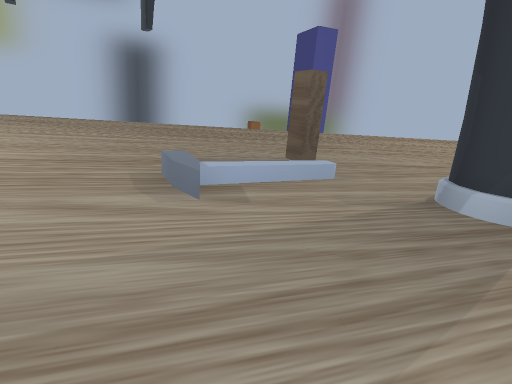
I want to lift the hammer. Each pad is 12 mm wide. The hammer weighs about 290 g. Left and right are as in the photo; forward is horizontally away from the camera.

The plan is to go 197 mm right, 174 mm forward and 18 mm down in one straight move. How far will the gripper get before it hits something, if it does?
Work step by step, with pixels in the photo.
Path of the gripper's tip: (86, 17) to (308, 82)
Height above the table: 122 mm to 105 mm
After 201 mm, a finger hits the tall block at (309, 69).
Answer: About 201 mm
